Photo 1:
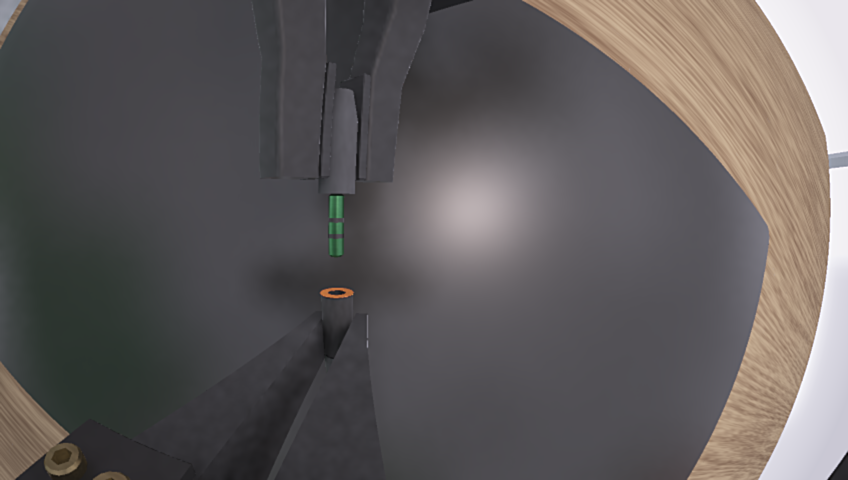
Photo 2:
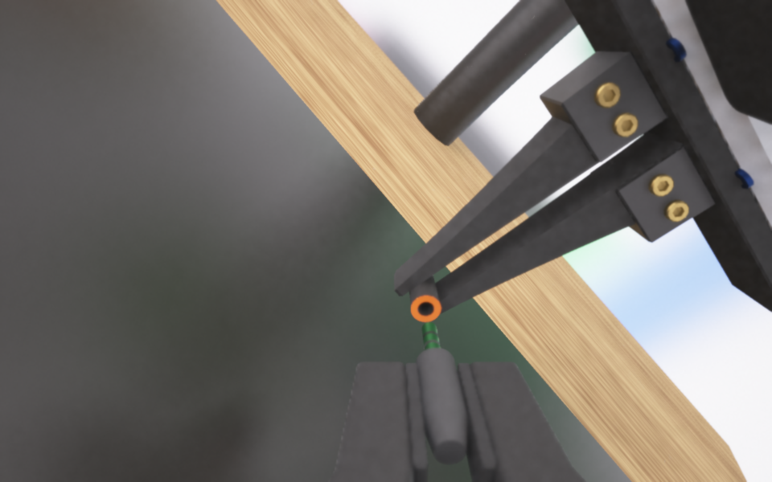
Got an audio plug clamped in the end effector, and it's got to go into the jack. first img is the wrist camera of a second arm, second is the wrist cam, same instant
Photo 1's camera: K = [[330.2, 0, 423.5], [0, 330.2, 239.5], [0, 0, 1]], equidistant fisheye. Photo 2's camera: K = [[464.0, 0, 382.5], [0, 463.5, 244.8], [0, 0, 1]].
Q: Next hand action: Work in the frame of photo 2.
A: It's lined up and straight, so push it straight in.

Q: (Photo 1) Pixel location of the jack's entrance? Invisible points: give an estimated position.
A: (336, 292)

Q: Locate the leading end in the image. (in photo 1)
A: (336, 256)

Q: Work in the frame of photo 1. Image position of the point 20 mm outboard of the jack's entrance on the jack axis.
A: (336, 205)

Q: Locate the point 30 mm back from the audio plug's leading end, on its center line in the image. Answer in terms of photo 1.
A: (339, 122)

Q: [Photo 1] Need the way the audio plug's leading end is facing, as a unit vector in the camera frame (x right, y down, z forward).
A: [-0.03, 0.99, 0.13]

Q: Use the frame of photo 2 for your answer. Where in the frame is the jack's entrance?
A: (425, 308)

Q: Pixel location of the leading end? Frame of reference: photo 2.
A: (428, 327)

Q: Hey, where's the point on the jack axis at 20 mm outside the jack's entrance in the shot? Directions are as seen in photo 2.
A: (433, 356)

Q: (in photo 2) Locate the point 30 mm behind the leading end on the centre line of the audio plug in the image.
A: (444, 420)

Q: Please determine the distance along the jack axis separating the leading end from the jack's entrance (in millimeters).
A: 8.5 mm

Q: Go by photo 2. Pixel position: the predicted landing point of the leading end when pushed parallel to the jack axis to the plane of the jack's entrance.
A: (425, 308)

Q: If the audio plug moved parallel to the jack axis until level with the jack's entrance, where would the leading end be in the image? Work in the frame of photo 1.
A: (336, 292)
